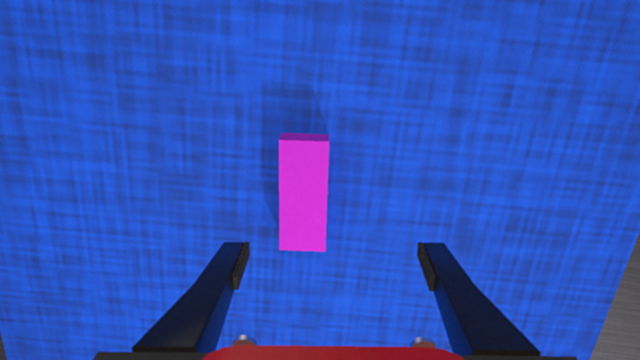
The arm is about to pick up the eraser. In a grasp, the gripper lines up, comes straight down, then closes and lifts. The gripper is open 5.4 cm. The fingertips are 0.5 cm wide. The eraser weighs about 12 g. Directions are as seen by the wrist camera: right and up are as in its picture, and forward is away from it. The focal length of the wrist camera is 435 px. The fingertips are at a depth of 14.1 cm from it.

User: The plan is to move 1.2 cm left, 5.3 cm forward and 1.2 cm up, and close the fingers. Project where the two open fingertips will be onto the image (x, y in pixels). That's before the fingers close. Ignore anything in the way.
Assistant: [241, 203] and [362, 203]

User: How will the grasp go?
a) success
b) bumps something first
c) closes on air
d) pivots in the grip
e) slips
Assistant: c

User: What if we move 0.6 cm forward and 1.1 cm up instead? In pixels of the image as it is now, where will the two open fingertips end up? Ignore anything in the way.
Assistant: [252, 213] and [413, 213]

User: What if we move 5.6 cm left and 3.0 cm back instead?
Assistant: [14, 265] and [223, 266]
